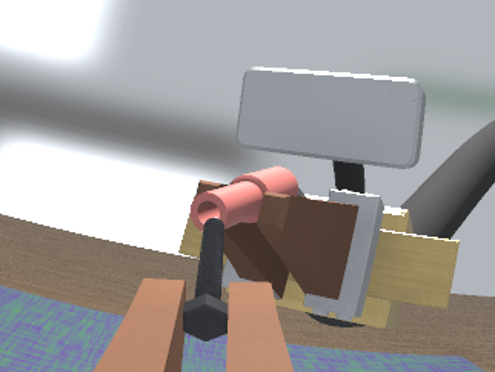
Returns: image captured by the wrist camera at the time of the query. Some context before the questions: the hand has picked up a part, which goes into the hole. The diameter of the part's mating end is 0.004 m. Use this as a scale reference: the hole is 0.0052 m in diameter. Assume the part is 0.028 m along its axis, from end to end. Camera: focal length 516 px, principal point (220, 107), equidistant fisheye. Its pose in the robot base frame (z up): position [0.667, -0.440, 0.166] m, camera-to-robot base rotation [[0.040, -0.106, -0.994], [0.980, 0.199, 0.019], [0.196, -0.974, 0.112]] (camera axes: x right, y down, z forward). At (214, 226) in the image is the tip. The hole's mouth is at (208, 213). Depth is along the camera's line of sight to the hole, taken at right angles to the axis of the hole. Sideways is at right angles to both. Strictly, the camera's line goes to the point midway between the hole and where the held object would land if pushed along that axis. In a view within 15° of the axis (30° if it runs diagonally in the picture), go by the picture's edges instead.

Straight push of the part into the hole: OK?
Not yet. Tilt the part's rear end 26° toward the top of the picture and 16° further from the camera, pivoting on its tip. Move the part 2.8 mm toward the top of the picture and 4.5 mm further from the camera. Then slide it straight in.
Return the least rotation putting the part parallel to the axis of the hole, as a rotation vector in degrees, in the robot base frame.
[-11, -11, -26]
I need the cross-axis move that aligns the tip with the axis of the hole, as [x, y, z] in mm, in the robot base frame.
[-2.5, -4.7, 0.0]
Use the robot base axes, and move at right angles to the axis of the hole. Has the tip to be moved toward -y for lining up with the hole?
yes
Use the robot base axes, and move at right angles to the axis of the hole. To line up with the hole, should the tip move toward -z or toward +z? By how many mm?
0.0 mm
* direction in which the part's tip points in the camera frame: [0.03, -0.28, 0.96]
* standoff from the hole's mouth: 7.5 mm
